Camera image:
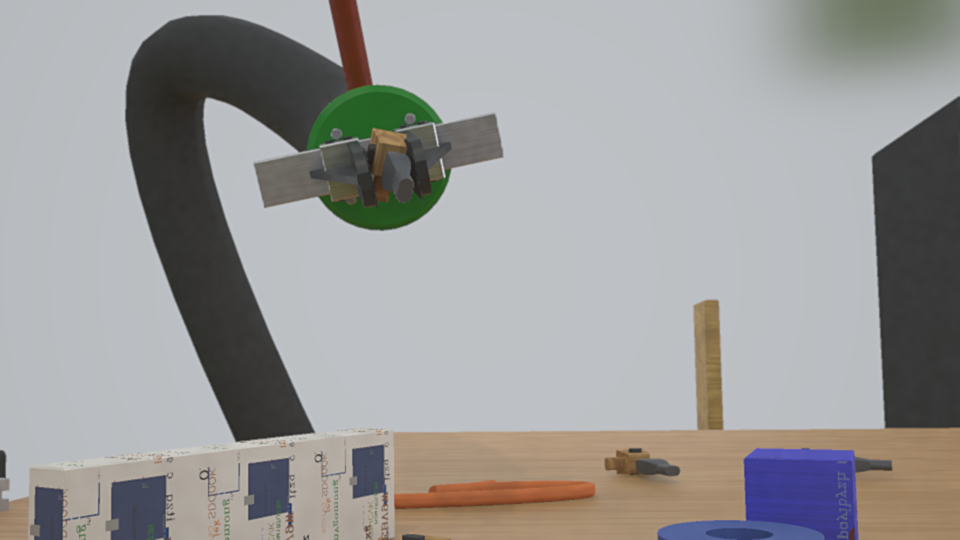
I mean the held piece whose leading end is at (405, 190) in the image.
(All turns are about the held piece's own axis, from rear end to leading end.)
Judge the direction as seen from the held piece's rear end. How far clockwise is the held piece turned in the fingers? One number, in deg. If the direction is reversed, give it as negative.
-23
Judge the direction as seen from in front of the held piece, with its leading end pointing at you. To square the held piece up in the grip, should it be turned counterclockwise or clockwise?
Counterclockwise
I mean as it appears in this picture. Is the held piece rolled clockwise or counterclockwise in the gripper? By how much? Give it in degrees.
Clockwise, 23°
